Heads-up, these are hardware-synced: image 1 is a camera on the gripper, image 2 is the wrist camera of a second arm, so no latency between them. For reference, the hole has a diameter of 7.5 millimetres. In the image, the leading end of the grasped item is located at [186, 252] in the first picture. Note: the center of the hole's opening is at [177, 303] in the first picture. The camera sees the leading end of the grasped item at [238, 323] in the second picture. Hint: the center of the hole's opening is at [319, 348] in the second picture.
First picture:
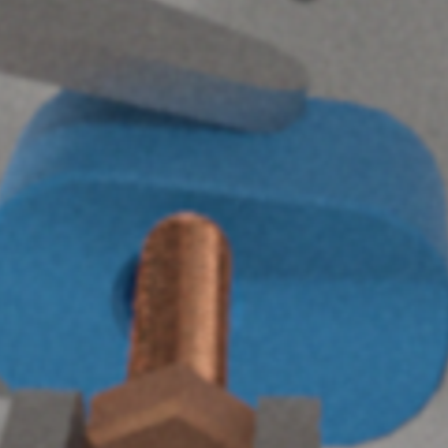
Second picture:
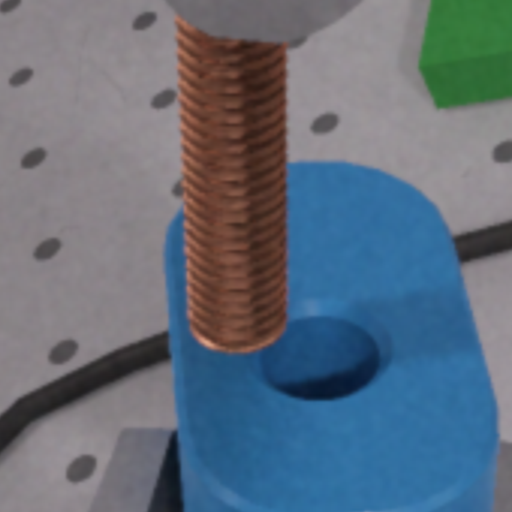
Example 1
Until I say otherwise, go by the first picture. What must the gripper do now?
Tilt the grasped item's rear end 2 degrees left, pivoting on its leading end. Move the grasped item 4.8 mm farther from the camera. Then push it straight in.
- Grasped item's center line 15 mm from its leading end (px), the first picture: [178, 357]
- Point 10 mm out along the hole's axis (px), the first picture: [165, 369]
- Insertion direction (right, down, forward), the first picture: [0.02, -0.38, 0.92]
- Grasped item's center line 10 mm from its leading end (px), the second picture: [235, 190]
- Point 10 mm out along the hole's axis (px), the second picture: [319, 223]
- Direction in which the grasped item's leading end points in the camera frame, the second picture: [-0.07, 0.78, 0.62]
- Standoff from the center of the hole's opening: 2.3 mm
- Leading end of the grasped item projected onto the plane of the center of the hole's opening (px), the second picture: [239, 352]
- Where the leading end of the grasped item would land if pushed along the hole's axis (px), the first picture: [189, 238]
